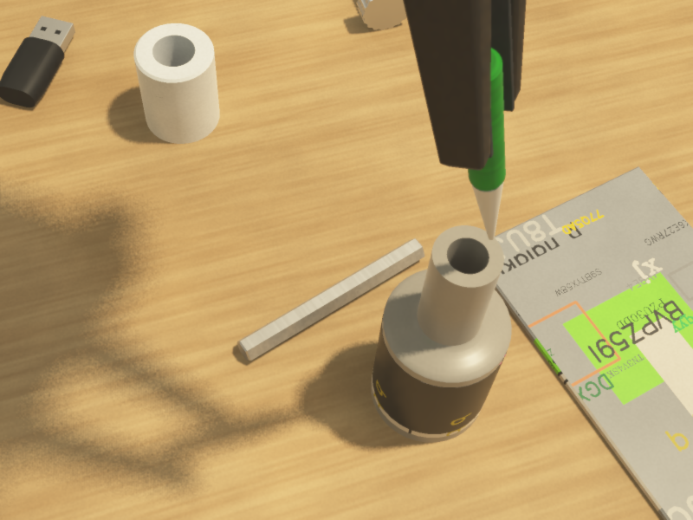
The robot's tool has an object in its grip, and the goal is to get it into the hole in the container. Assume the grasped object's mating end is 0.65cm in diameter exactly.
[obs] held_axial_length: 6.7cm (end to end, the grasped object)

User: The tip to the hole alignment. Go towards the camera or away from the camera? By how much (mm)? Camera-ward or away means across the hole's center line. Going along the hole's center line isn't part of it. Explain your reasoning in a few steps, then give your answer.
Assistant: Tip at x=491, y=237, hole at x=468, y=255
Gap along the axis ≈ 10.5 mm
Pushed straight in, it lands at x=482, y=262
Its miss has a component of 1.9 px towards the camera
Scale that way ≈ 3.74 px/mm
Offset = 1.9 / 3.74 = 0.5 mm
=> away, 0.5 mm
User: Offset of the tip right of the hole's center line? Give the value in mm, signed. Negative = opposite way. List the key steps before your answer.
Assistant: Tip at x=491, y=237, hole at x=468, y=255
Gap along the axis ≈ 10.5 mm
Pushed straight in, it lands at x=482, y=262
Its miss has a component of 16.2 px right
Scale that way ≈ 4.47 px/mm
Offset = 16.2 / 4.47 = 3.6 mm
=> 3.6
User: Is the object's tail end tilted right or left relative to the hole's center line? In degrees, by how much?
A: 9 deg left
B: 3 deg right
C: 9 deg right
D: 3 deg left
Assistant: A
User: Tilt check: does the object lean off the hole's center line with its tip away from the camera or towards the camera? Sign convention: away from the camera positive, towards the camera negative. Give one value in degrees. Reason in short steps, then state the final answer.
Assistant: Tip at x=491, y=237
30 mm back along its center line: x=486, y=172
If it were straight, that would be at x=519, y=152
The difference has a component of 25.4 px towards the camera
At about 4.19 px/mm, that's 25.4 / 4.19 = 6.1 mm
Its tail end leans asin(6.1 / 30) = 12° that way, so its tip points away from the camera
=> 12
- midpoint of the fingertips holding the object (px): x=481, y=130
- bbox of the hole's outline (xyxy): [446, 237, 489, 274]
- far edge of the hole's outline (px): x=473, y=238
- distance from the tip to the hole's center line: 3.7 mm
